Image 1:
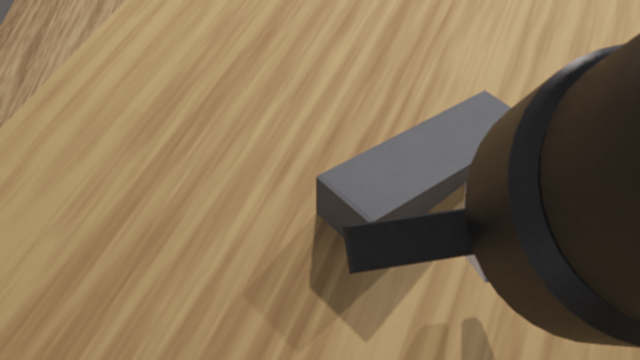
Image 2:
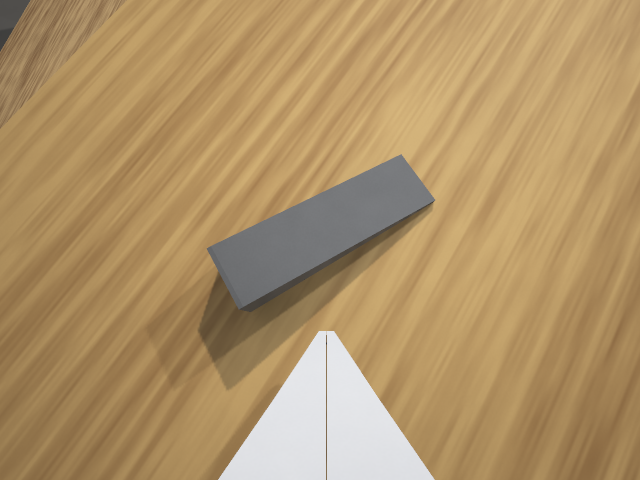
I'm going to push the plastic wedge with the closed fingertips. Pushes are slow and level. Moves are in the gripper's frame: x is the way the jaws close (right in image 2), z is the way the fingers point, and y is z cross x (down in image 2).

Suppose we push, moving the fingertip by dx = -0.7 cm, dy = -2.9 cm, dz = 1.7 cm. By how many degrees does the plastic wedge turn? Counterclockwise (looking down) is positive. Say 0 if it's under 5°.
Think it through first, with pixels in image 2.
The push goes from [326, 337] to [310, 254].
In image 2, it goes mostly up.
The center of mass is at [305, 239].
The push's line passes through the center of mass.
Pushing up, through the center of mass, slides it with almost no turn.
Answer: 0

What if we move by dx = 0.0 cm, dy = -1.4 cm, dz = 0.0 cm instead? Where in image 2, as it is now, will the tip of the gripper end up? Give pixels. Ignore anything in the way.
[326, 304]

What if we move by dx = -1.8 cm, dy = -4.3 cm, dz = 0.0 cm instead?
[276, 233]
